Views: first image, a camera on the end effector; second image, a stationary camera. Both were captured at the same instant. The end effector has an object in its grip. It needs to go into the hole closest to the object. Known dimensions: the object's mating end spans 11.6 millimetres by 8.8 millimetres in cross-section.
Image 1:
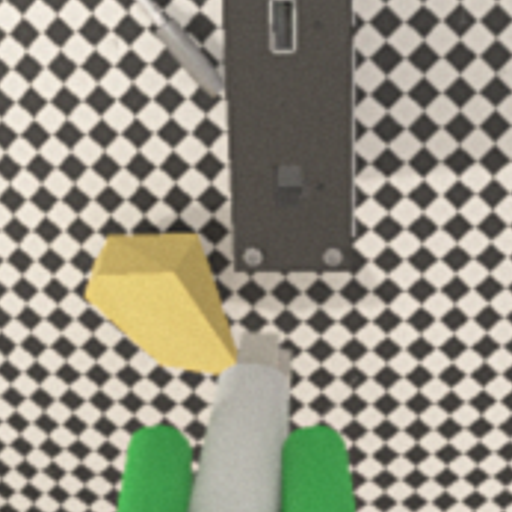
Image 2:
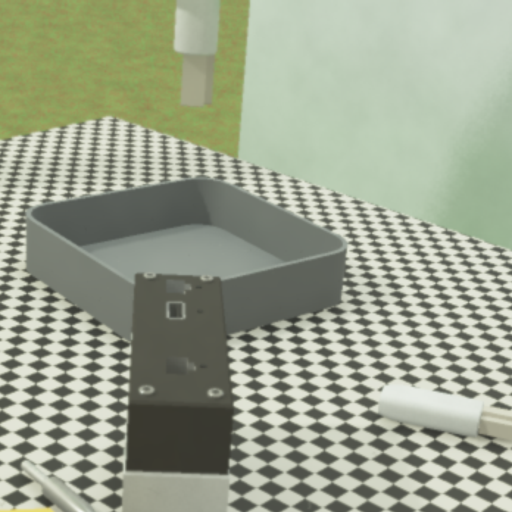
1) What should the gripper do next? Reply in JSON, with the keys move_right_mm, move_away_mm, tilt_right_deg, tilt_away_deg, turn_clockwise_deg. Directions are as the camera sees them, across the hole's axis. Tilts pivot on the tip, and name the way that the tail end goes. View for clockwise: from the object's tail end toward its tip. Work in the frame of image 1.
{"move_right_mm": 0.0, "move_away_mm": 0.0, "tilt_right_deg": 0, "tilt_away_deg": 0, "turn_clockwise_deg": -2}
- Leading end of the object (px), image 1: x=260, y=360
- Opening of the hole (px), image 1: x=287, y=187
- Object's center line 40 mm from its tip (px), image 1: x=238, y=500
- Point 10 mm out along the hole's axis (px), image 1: x=285, y=201
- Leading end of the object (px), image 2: x=192, y=101
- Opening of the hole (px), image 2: x=176, y=365
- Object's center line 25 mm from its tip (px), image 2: x=197, y=12
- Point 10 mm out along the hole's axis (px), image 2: x=178, y=337
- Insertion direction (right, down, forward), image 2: [-0.06, 0.89, 0.44]
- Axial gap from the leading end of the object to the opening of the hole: 85.0 mm
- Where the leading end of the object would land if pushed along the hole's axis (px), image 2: x=176, y=365
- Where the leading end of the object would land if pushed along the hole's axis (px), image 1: x=287, y=187
